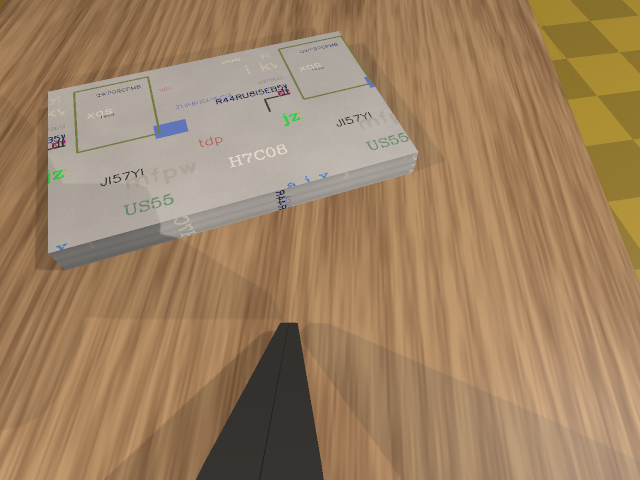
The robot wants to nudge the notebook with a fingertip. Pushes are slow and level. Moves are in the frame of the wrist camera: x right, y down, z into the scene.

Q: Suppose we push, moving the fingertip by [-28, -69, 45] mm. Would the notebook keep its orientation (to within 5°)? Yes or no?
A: Yes
